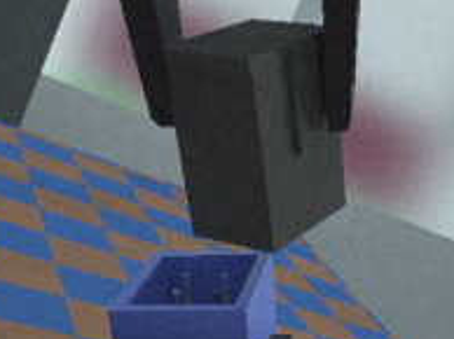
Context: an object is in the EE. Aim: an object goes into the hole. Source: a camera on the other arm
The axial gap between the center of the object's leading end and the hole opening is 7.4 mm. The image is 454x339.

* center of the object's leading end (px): (272,221)
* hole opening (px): (196,278)
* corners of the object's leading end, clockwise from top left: (193,237), (270,192), (346,206), (274,255)
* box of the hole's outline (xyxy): [125, 255, 258, 304]
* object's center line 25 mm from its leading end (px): (252,53)
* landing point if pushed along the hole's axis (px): (275,266)
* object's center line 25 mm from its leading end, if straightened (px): (260,50)
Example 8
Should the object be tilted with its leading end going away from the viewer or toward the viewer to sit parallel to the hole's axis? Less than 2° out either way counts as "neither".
toward
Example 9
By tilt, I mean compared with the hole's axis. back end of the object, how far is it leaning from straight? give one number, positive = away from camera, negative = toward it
-5.3°
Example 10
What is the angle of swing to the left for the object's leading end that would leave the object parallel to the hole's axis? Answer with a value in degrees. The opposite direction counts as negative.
2.9
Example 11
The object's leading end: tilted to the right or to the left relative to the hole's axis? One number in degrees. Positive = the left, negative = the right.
-2.9
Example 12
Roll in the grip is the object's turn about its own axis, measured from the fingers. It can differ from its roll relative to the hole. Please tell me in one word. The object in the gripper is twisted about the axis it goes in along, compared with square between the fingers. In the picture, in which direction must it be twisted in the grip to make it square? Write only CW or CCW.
CCW
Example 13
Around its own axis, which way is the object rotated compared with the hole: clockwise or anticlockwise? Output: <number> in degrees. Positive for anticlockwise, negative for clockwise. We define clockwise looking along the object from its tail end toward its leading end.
-28.0
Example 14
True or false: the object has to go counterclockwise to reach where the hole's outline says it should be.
True.
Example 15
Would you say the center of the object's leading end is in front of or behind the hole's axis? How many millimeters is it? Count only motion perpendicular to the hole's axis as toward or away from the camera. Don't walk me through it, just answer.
behind, 2.1 mm
